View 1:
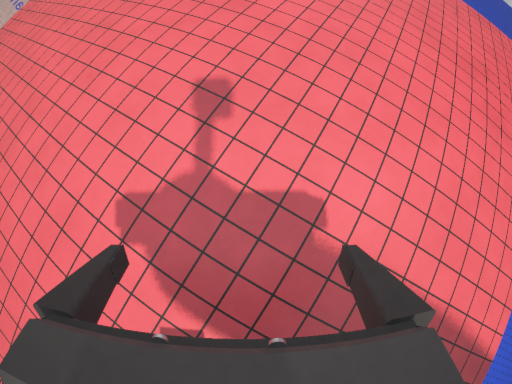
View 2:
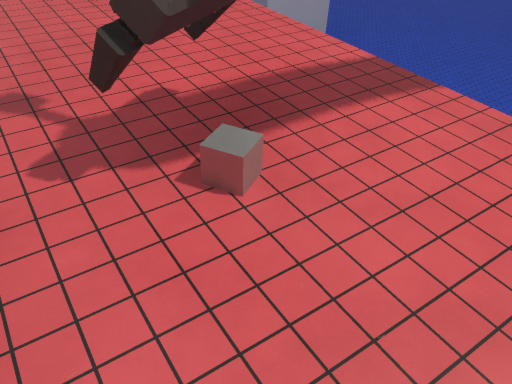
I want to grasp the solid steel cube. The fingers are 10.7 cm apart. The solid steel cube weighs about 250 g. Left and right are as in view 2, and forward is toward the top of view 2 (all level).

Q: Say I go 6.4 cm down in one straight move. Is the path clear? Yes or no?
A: No
